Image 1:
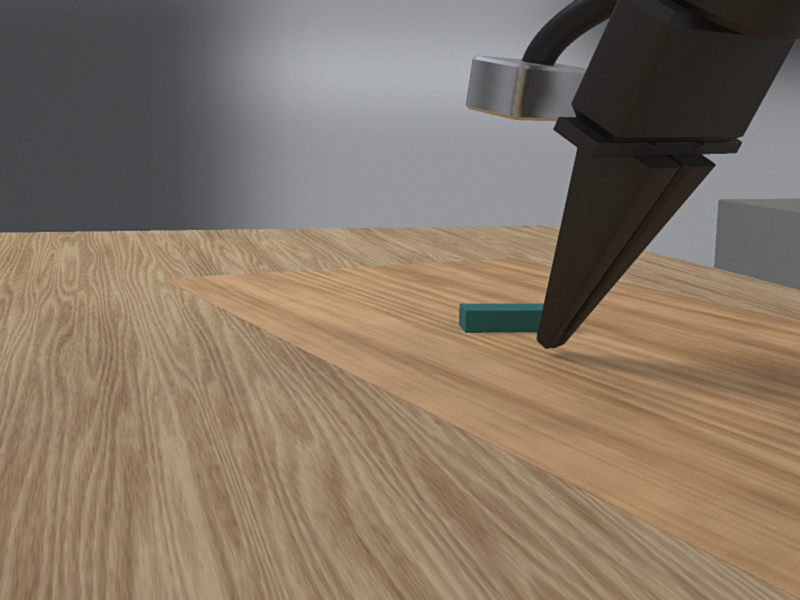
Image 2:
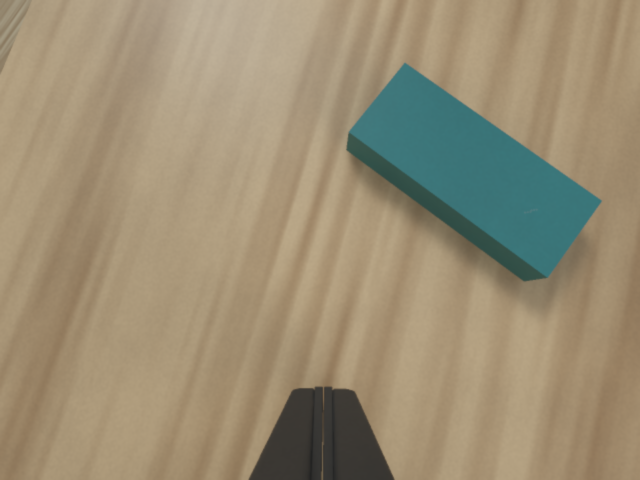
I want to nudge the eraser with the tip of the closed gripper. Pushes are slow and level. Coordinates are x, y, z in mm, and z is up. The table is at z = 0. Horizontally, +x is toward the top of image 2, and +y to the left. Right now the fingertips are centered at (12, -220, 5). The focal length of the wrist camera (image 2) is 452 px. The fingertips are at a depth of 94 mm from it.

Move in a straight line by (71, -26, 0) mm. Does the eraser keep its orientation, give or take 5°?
No

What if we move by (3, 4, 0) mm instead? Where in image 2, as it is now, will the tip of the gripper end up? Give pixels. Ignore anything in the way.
(303, 386)
